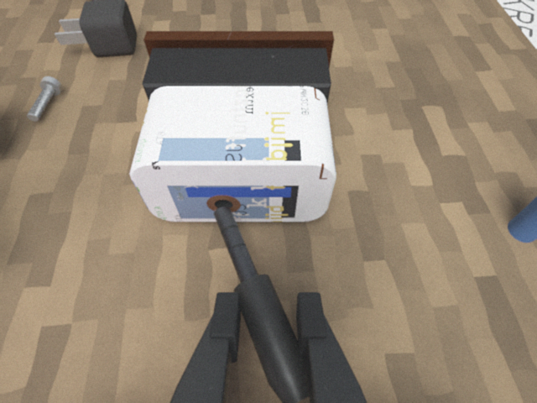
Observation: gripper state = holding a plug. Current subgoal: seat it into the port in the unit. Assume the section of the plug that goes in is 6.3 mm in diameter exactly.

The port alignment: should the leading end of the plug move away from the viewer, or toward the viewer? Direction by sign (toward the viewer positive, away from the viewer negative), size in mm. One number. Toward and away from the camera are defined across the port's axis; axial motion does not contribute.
1

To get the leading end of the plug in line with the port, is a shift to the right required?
yes

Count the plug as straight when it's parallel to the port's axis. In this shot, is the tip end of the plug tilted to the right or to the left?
It's tilted to the left.

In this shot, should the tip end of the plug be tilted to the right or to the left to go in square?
It should be tilted to the right.

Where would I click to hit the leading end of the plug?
(221, 209)

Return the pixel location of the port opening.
(223, 204)

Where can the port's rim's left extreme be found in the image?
(214, 203)

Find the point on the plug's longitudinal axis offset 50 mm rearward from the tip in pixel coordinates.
(276, 345)

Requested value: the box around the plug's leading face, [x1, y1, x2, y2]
[215, 205, 227, 213]

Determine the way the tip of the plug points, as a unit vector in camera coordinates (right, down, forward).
[-0.39, -0.78, 0.48]
